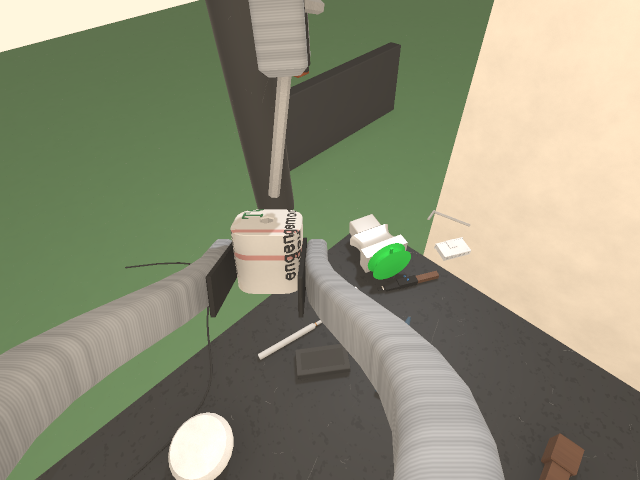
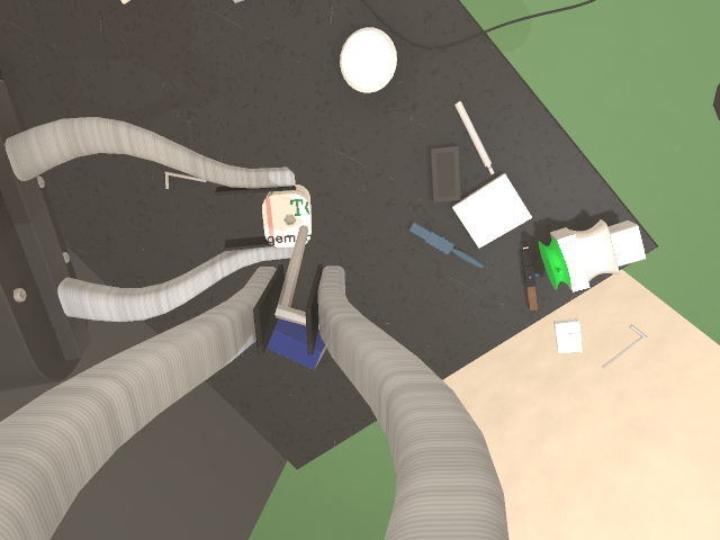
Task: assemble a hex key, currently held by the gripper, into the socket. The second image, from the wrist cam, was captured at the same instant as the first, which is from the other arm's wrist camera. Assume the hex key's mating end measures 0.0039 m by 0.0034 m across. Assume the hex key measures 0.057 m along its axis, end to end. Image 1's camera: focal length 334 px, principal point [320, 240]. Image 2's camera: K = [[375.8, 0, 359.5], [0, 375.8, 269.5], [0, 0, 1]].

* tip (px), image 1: [273, 195]
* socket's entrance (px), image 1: [266, 219]
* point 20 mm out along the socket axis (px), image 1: [261, 161]
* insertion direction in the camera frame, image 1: [0.00, 0.87, 0.49]
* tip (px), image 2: [304, 228]
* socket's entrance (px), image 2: [289, 220]
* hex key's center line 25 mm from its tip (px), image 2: [296, 259]
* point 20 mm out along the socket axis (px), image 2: [286, 234]
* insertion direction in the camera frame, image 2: [-0.11, -0.38, 0.92]
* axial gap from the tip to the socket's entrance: 6.3 mm
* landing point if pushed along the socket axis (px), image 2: [304, 224]
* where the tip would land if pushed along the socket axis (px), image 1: [275, 212]

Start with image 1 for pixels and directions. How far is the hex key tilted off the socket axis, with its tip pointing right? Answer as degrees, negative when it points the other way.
-8

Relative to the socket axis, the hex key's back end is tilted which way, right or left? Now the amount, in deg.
8° right

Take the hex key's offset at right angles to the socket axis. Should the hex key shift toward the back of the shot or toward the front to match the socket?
Toward the front

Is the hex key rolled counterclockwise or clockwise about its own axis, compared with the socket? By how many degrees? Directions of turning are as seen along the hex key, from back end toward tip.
Unclear from this view: somewhere between 41° clockwise and 12° clockwise. A closer look or another angle would help.

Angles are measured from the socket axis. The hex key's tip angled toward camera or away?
away

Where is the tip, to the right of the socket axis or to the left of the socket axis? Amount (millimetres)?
3.1 mm right
